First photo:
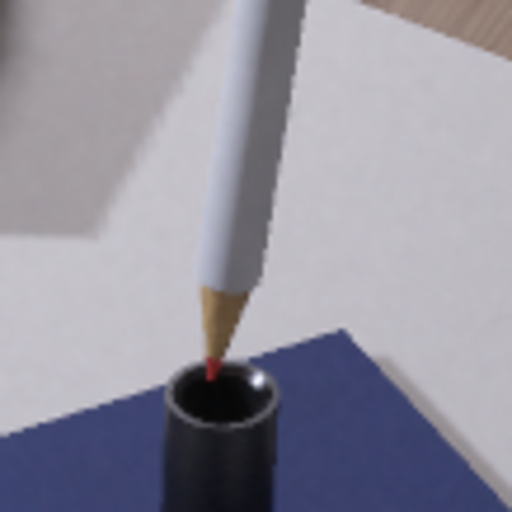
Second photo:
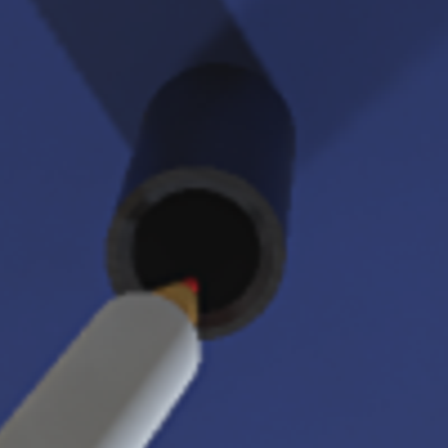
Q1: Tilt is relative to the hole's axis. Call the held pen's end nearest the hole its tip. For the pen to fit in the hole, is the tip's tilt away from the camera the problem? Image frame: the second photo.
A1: No
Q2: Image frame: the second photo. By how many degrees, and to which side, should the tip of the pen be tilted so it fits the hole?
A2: 10° to the left
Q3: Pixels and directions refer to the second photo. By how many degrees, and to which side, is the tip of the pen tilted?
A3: 10° to the right
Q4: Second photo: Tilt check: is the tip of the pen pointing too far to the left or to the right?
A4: right
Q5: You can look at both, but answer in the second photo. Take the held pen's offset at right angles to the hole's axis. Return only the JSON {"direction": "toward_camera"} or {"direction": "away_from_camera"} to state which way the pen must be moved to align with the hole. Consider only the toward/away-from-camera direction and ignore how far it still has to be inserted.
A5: {"direction": "toward_camera"}
